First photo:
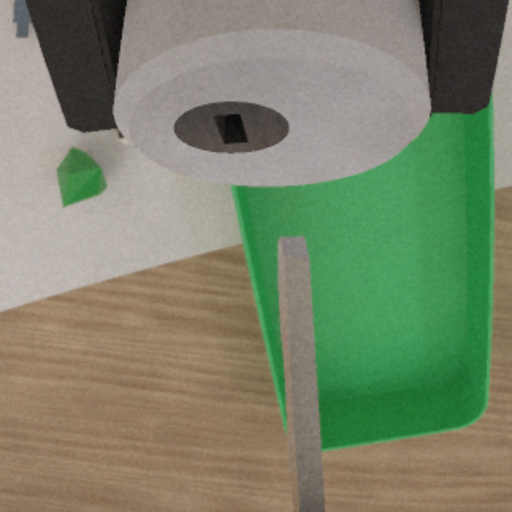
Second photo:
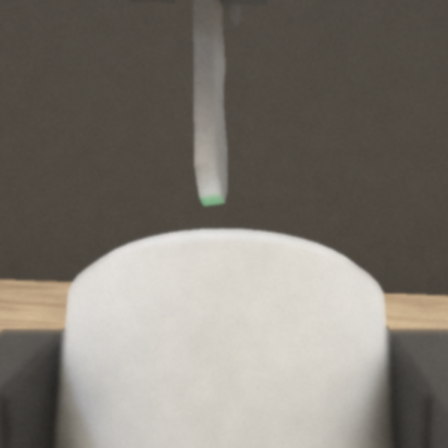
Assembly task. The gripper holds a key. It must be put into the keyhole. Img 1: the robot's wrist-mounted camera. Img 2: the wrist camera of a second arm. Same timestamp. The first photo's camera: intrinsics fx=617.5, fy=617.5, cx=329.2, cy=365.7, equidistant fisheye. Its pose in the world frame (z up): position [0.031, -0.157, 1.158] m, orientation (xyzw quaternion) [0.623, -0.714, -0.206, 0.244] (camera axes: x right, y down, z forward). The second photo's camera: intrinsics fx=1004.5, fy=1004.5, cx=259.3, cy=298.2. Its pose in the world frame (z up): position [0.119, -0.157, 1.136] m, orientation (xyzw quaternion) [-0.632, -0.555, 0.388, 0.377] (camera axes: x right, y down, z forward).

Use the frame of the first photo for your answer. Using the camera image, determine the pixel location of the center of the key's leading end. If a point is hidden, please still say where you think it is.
[291, 239]
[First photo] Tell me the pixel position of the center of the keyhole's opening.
[231, 129]
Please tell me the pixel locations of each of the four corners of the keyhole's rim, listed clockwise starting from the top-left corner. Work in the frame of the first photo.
[213, 115], [240, 113], [248, 142], [223, 143]
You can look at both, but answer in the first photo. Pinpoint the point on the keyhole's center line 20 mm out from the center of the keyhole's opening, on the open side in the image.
[230, 304]
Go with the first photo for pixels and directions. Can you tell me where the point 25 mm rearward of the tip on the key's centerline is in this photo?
[305, 472]
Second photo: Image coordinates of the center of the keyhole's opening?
[264, 286]
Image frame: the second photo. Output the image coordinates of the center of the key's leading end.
[212, 200]
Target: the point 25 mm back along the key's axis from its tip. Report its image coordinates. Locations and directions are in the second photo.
[209, 34]
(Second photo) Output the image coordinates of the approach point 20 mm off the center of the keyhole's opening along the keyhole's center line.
[264, 137]
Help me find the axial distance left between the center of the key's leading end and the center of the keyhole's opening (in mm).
12.6 mm
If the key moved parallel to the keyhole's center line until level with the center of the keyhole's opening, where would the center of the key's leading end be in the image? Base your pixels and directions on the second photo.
[210, 294]
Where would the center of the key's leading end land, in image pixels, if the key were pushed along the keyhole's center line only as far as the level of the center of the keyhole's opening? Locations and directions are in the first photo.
[289, 135]
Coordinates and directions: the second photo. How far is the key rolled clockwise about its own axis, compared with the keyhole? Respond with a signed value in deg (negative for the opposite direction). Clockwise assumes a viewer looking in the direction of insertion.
11
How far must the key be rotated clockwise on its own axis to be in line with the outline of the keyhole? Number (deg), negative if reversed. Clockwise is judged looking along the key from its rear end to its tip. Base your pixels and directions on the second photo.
-11
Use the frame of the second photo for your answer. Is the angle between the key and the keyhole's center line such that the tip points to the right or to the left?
Right
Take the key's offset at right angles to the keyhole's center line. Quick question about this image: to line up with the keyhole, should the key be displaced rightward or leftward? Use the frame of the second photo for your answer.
It should be displaced rightward.
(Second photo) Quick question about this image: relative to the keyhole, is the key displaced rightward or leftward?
It's displaced leftward.
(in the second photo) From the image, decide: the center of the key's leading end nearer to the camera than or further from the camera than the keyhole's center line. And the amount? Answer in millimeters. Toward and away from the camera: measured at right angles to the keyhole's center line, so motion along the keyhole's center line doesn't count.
Further, 2.6 mm
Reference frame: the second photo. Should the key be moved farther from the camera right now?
No
